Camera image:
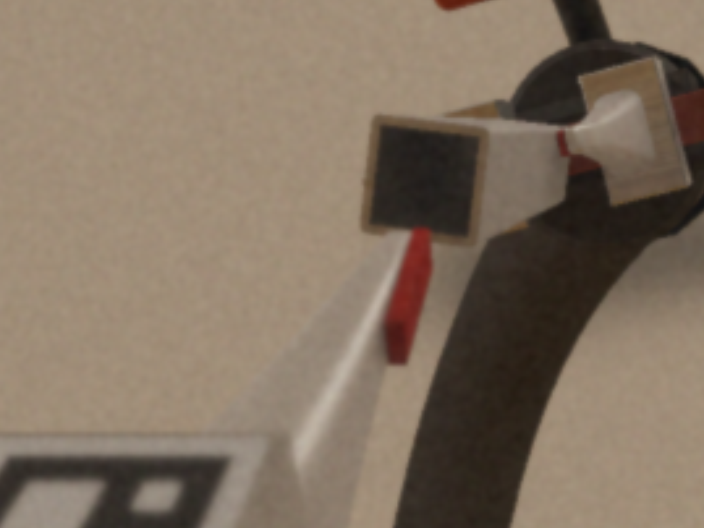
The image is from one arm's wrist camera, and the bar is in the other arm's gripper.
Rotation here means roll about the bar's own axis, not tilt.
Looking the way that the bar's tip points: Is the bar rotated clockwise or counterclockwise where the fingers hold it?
counterclockwise
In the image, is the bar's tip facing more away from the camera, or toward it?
toward
